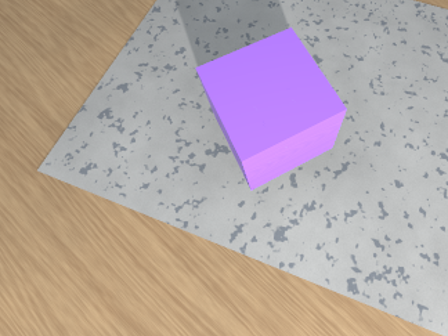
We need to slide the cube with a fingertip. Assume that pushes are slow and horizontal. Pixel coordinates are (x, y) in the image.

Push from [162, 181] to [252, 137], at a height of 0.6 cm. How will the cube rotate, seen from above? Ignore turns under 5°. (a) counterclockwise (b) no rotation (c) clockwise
b
